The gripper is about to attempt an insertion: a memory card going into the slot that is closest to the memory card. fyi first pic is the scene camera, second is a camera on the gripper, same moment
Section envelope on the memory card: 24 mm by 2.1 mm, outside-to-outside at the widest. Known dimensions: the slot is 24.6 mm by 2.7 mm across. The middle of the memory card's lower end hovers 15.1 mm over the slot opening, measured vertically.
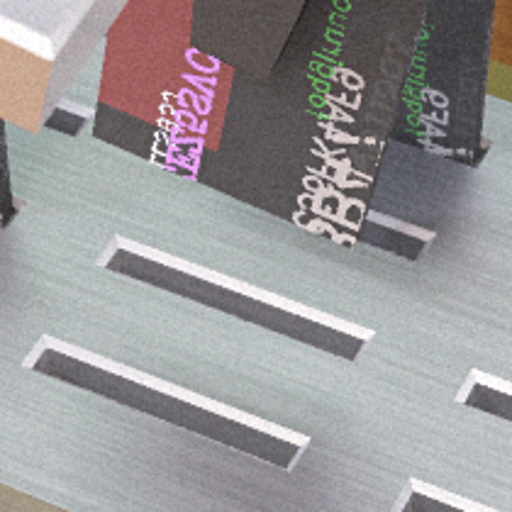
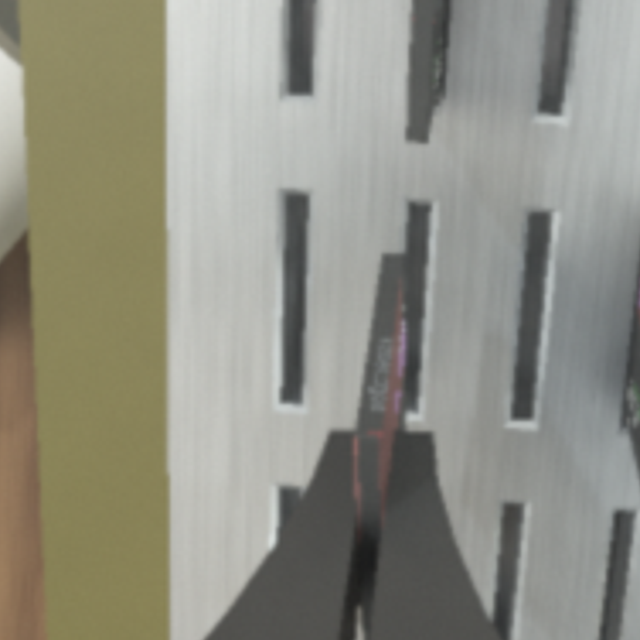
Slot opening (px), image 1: [233, 298]
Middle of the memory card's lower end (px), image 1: [226, 185]
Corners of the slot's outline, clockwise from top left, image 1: [118, 242], [366, 335], [353, 356], [104, 261]
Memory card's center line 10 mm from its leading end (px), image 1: [243, 105]
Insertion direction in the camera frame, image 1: [-0.01, 0.64, 0.77]
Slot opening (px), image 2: [412, 312]
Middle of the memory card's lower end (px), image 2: [395, 360]
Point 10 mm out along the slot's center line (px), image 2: [407, 344]
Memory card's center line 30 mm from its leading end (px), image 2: [373, 546]
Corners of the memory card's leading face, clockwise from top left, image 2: [382, 251], [403, 252], [407, 459], [387, 459]
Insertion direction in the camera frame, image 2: [-0.01, -0.36, 0.93]
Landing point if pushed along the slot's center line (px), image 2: [403, 311]
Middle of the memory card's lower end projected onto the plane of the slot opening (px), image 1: [227, 305]

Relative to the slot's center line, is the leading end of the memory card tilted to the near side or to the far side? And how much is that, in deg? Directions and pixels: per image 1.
Far side, 4°

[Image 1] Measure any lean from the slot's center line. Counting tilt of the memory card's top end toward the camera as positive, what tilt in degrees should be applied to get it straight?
-4°

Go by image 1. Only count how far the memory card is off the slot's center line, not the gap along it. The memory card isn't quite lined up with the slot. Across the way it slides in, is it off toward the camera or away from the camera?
toward

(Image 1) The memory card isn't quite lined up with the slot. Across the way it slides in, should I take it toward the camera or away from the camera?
away

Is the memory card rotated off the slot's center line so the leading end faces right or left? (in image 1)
Left

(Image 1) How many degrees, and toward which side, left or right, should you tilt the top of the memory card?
8 degrees, left

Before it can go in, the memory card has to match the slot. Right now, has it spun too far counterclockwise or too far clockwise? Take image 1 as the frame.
counterclockwise

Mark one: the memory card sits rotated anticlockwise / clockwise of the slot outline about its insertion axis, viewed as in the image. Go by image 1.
anticlockwise

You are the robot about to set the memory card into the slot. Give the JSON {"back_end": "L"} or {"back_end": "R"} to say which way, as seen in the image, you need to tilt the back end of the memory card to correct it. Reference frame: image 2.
{"back_end": "L"}

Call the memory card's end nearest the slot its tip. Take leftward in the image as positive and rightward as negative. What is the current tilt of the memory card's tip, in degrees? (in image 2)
2°

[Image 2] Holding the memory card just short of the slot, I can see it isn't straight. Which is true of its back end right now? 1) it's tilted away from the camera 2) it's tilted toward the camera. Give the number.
1
